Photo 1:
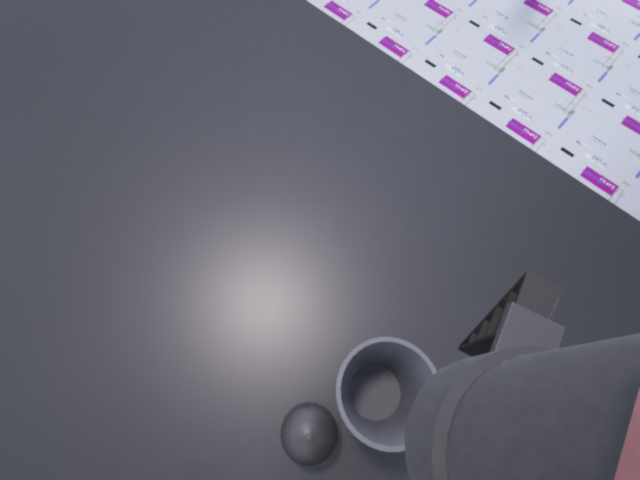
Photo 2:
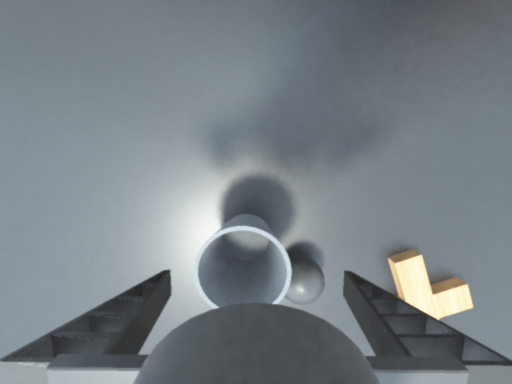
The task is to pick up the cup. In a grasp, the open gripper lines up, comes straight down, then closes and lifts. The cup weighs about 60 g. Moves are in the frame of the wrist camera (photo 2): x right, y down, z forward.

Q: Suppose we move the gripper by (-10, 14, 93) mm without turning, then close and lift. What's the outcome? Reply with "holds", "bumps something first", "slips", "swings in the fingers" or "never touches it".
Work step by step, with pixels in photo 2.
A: Open fingertips: (193, 262) and (298, 263)
Their height above the table: 54 mm
Way in: clear.
The fingers overlap it by 29 mm from their tips.
Width at the pads: 77 mm
Once gripped, the pads press on it head-on.
Weight: about 60 g
Center of mass: (245, 251), 5 mm horizontally from the middle of where it's gripped
The pads can hold that.
Answer: holds

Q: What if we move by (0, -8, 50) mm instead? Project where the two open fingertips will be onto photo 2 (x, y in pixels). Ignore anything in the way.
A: (192, 248) and (321, 249)

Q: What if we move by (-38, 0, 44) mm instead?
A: (137, 261) and (270, 261)

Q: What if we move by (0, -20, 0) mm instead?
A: (171, 246) and (343, 247)
